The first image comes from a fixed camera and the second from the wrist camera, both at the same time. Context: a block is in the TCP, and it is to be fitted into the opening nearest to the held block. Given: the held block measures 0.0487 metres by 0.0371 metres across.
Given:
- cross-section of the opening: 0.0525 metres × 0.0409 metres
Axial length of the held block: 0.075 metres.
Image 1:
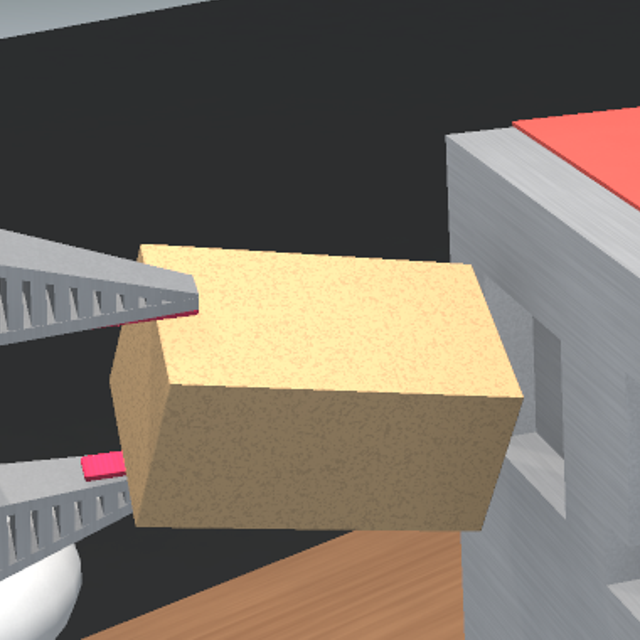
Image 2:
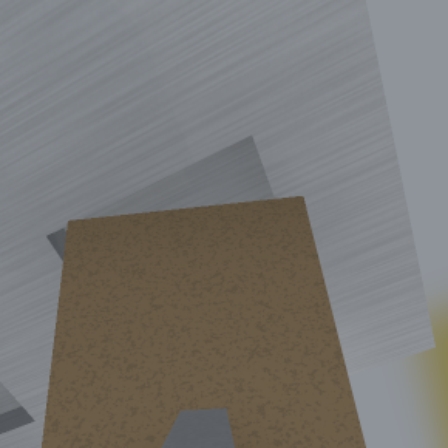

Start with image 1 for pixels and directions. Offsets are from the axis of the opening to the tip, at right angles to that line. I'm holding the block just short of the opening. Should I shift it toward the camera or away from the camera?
I should shift it toward the camera.

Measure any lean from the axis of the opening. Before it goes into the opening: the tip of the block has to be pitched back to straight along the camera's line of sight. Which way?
Toward the lens

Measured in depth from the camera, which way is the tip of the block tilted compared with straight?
Away from the camera

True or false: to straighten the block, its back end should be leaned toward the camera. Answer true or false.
false

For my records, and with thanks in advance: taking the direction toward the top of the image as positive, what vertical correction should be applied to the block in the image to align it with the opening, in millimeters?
-1 mm

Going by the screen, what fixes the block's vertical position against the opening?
Bring it lower

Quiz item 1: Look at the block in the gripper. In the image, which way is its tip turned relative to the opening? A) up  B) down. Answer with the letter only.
B

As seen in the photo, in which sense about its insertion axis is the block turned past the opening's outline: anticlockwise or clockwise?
clockwise

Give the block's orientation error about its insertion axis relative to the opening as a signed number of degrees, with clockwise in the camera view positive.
20.1°

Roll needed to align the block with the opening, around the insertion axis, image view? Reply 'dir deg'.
ccw 20.1
